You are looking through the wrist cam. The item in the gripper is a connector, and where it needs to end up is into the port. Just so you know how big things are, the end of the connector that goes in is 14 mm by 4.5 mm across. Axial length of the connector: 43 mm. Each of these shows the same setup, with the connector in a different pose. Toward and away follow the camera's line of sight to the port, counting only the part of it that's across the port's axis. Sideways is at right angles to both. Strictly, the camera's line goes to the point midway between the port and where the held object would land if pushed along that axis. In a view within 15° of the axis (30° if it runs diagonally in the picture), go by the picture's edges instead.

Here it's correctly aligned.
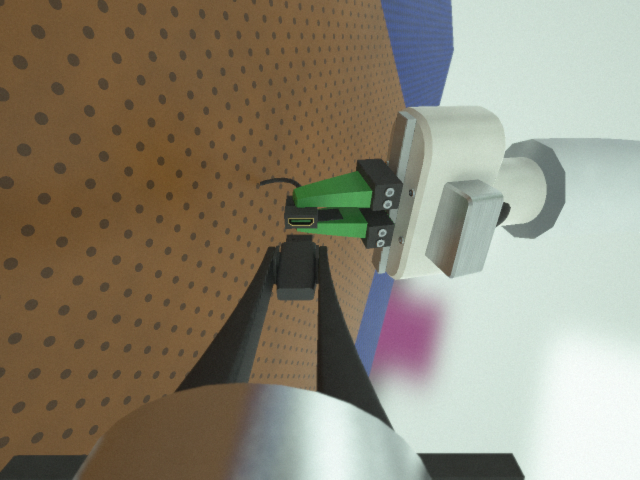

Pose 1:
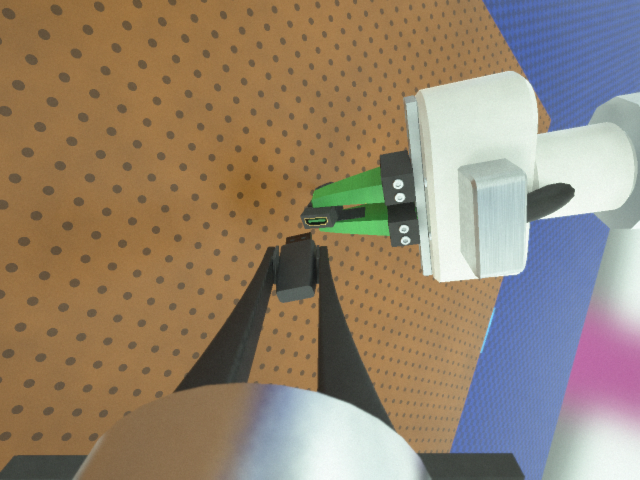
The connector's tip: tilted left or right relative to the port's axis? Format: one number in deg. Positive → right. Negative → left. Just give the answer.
-17.0
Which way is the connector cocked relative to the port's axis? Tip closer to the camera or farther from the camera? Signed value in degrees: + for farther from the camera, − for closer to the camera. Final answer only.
+9.6
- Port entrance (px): (316, 221)

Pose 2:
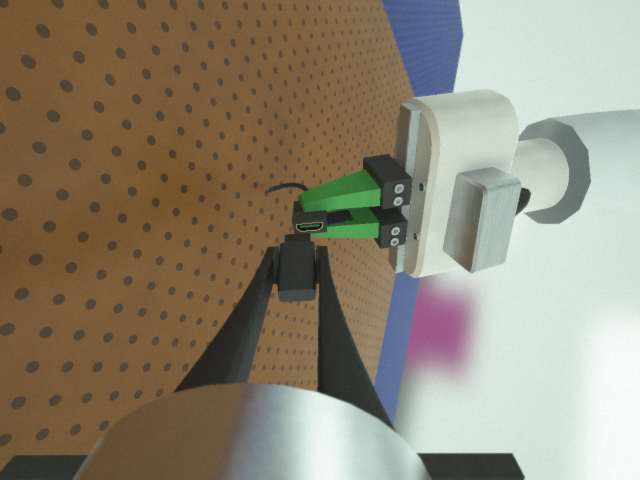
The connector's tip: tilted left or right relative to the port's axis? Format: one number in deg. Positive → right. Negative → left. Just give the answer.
-2.3
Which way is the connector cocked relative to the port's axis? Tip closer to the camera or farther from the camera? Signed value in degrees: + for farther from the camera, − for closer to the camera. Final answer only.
-1.9
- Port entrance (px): (309, 226)

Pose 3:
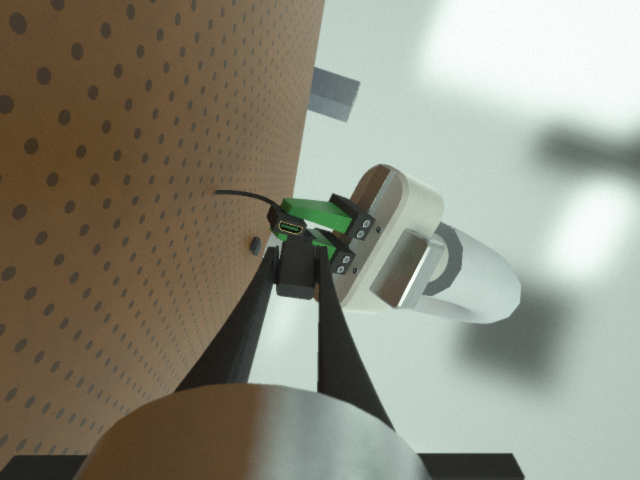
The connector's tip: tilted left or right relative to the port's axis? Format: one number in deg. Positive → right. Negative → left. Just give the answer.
+18.1
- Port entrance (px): (290, 228)

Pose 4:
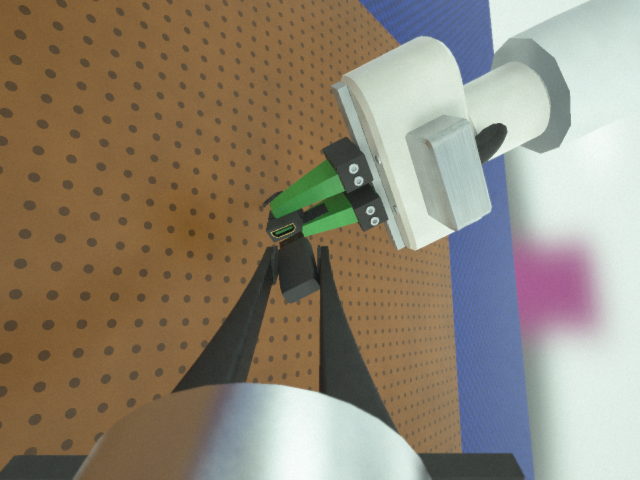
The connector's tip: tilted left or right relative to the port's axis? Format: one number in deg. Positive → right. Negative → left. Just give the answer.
-8.7
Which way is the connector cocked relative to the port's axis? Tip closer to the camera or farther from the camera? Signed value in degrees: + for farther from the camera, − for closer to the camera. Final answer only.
+4.9
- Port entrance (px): (283, 231)

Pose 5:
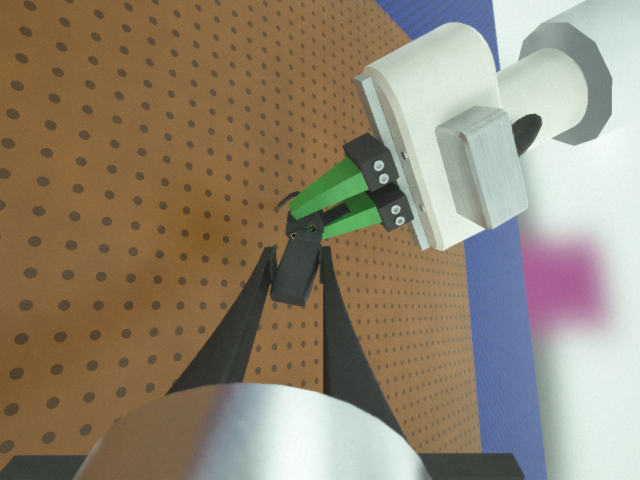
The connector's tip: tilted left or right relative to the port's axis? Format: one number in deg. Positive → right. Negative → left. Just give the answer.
+12.5
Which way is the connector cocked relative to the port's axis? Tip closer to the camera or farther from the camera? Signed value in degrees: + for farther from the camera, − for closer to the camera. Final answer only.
-10.8
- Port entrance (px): (304, 233)
